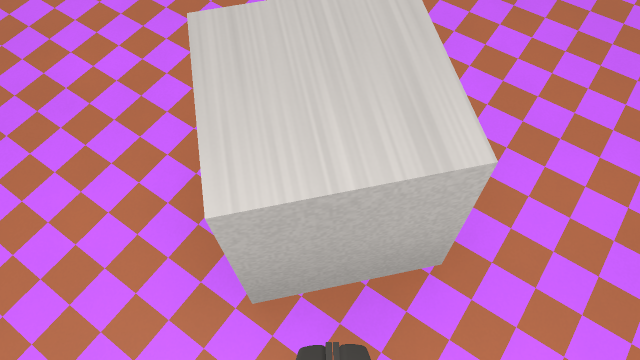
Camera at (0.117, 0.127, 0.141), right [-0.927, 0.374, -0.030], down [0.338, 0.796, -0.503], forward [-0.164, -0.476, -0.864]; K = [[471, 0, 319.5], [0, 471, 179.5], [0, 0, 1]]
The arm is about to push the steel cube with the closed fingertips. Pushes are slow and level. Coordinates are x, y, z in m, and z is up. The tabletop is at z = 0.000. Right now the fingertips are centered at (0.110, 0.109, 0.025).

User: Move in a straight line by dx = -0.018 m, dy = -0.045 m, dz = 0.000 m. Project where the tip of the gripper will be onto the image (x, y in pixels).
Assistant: (329, 178)

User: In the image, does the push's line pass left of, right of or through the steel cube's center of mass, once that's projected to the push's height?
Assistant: Through it

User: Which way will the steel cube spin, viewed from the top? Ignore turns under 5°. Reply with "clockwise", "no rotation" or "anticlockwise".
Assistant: no rotation

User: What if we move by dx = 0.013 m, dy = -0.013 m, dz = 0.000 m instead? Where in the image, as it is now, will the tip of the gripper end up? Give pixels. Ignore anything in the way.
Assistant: (262, 329)
